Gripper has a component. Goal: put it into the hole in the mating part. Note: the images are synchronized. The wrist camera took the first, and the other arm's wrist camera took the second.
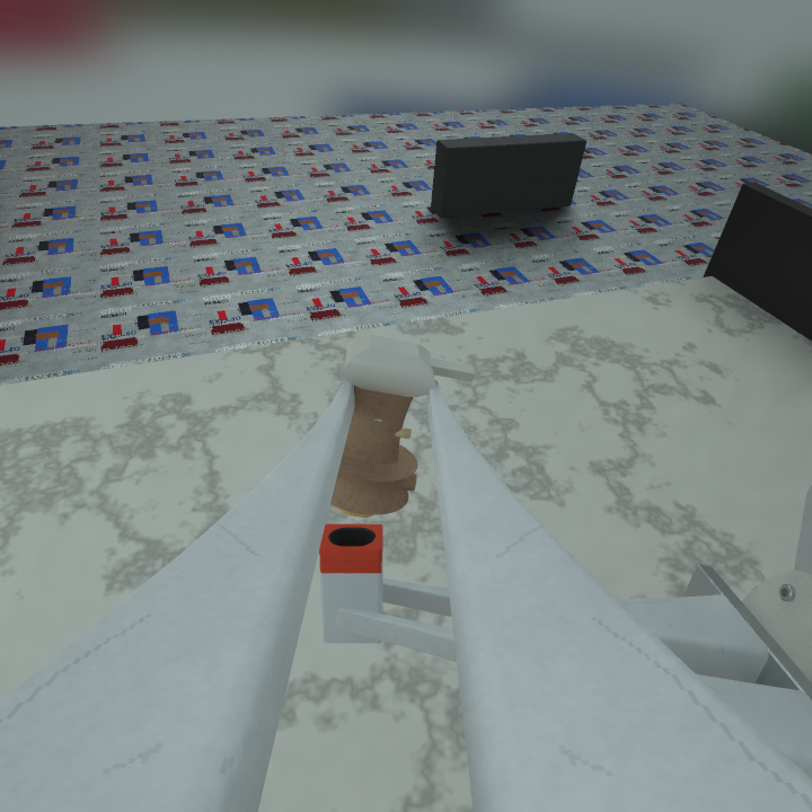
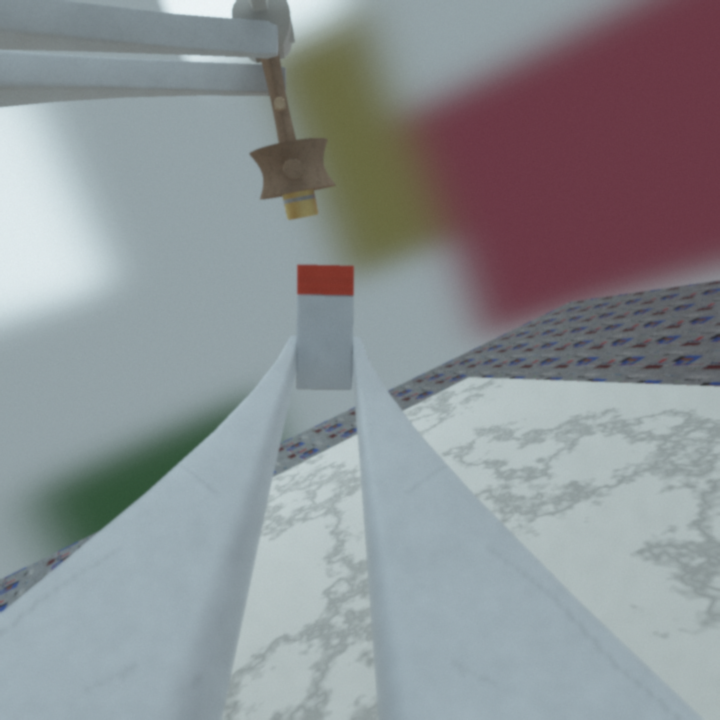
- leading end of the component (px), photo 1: x=357, y=507
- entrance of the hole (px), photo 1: x=352, y=536
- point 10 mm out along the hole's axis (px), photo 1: x=351, y=500
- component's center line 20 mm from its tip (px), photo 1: x=373, y=437
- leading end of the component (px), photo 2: x=303, y=217
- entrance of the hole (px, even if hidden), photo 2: x=326, y=268
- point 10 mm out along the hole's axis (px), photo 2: x=326, y=224
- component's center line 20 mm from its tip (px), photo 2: x=283, y=122
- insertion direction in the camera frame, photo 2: [-0.02, 1.00, 0.08]
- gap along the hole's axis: 11 mm
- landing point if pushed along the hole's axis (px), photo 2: x=302, y=266
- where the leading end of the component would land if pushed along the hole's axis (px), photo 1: x=358, y=548
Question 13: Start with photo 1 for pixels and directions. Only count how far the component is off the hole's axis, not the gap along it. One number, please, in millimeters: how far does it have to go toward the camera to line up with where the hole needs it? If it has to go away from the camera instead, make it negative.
-5 mm
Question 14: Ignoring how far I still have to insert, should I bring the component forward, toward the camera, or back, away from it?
I should bring it back.
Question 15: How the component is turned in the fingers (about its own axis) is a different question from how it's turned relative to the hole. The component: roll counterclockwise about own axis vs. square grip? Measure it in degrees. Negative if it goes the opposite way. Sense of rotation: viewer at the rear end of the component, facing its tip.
1
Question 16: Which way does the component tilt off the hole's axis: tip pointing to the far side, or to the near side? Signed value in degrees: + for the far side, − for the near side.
13
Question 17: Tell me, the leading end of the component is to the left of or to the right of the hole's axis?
right
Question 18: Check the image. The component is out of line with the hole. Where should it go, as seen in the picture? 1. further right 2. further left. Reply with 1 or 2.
2
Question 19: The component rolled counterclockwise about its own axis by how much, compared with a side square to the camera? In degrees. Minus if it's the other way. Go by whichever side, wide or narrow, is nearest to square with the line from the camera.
6
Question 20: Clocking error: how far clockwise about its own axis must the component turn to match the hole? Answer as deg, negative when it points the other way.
3
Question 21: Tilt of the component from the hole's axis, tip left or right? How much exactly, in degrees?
11° left
